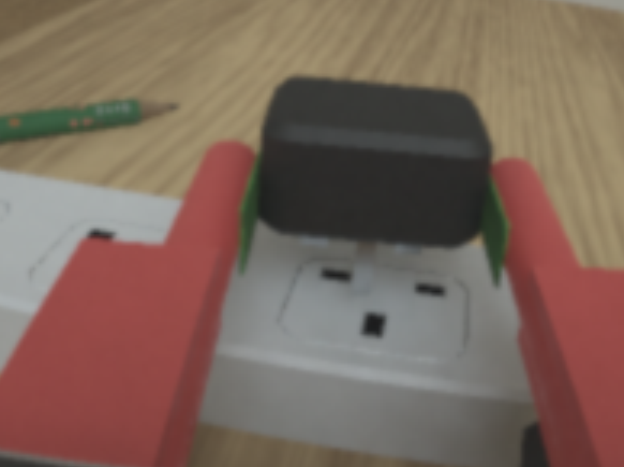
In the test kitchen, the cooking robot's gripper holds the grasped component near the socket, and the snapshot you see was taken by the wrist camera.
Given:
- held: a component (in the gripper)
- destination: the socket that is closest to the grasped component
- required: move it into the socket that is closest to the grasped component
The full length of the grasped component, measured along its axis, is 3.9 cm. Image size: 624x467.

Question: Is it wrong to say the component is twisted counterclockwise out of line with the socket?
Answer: No

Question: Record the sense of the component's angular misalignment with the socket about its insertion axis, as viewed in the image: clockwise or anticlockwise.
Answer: anticlockwise

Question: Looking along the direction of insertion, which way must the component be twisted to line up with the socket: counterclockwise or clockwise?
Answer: clockwise

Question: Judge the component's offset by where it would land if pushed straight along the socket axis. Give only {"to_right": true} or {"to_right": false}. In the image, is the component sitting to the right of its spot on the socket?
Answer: {"to_right": false}

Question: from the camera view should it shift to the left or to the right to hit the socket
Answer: to the right

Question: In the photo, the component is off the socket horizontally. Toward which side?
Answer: The left side

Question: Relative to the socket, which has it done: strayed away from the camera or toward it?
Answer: away

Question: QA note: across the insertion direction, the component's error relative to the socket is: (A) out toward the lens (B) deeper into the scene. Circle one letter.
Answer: B
